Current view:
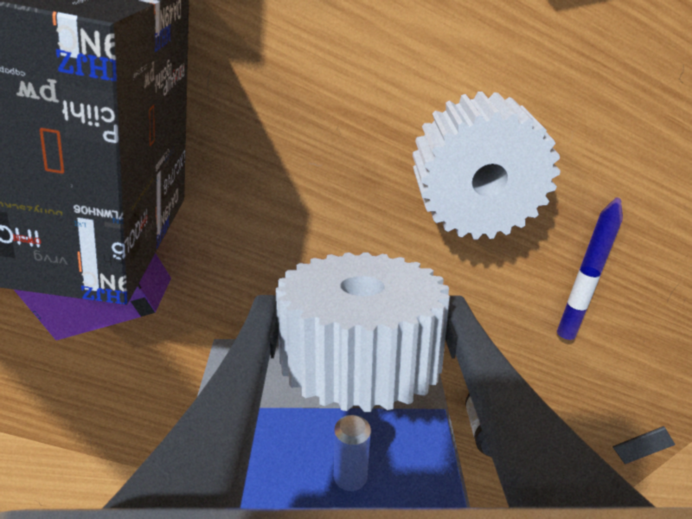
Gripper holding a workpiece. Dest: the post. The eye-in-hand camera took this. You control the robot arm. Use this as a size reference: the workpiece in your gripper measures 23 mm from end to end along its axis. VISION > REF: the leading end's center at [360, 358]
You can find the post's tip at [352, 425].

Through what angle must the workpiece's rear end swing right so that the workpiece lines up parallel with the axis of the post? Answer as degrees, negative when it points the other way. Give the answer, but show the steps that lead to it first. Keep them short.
Leading end at [360, 358]
20 mm back along its center line: [362, 295]
If it were straight, that would be at [363, 301]
The difference has a component of 1.6 px left
At about 3.81 px/mm, that's 1.6 / 3.81 = 0.4 mm
Its rear end leans asin(0.4 / 20) = 1° that way, so its leading end points right
So: 1
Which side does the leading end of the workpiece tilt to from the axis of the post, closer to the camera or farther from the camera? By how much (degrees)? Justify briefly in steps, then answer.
If it were straight, the workpiece would be seen about 46° from end-on
It's seen about 56° from end-on
Its rear end leans 56 - 46 = 10° farther from the camera, so its leading end points closer to the camera
So: Closer, 10 deg
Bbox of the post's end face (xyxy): [340, 415, 365, 436]
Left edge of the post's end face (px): [339, 425]
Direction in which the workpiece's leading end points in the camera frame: [-0.01, 0.92, 0.40]
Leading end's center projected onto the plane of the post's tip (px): [357, 425]
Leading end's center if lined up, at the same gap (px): [355, 358]
